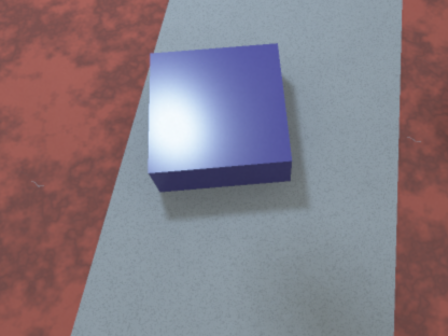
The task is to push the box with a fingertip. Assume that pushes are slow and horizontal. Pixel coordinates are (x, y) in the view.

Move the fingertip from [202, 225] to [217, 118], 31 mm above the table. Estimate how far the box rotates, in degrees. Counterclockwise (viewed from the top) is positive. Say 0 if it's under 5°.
0
